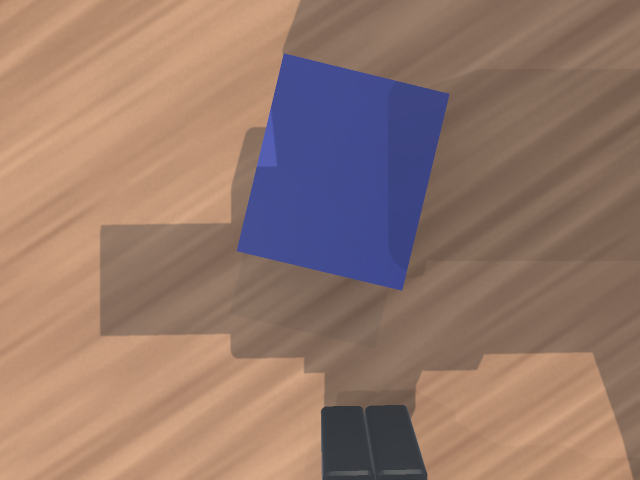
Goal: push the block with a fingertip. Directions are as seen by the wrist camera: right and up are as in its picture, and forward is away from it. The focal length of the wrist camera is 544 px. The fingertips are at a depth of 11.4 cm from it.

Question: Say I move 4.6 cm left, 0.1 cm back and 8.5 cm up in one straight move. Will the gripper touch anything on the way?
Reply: Yes
